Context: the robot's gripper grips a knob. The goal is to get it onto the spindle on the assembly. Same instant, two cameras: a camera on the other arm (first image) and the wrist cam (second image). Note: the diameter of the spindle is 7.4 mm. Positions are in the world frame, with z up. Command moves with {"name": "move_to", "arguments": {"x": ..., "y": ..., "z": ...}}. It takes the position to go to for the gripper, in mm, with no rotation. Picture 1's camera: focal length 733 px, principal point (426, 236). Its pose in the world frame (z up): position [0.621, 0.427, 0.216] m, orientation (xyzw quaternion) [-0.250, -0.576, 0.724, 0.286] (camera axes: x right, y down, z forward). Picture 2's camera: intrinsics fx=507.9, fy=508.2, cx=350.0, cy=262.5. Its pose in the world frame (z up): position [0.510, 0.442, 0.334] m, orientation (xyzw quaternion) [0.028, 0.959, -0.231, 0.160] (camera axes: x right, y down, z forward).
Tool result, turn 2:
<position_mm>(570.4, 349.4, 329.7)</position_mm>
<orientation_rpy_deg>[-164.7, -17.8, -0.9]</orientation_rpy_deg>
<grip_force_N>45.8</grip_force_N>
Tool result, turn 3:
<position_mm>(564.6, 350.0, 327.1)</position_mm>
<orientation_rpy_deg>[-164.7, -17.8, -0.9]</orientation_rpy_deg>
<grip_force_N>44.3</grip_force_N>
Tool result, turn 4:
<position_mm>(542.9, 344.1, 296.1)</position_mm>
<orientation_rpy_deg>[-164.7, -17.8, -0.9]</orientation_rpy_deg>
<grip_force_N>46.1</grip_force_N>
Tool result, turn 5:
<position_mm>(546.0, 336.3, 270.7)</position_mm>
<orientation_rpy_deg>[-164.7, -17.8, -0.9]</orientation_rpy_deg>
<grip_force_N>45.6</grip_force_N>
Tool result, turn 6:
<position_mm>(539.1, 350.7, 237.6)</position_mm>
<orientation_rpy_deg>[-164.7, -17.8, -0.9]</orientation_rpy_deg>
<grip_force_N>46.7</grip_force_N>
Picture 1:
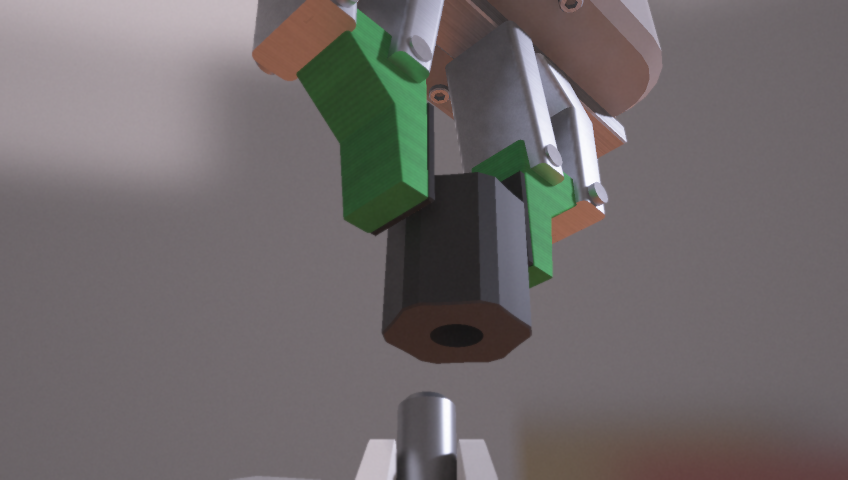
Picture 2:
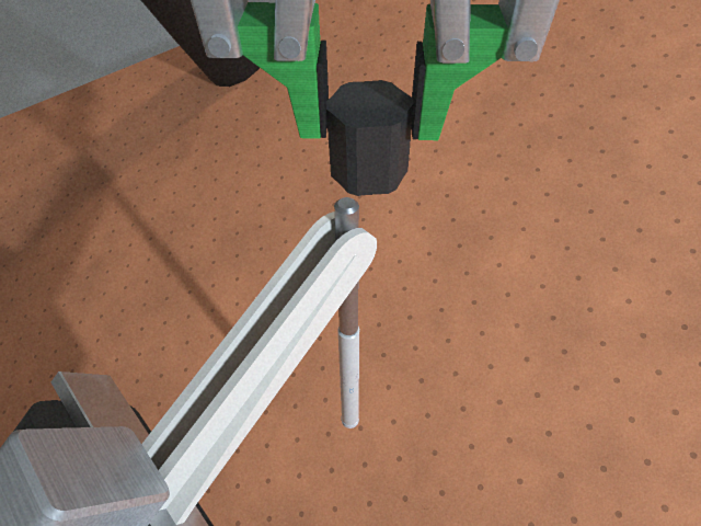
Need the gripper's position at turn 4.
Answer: (542.9, 344.1, 296.1)
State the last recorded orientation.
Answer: [-164.7, -17.8, -0.9]
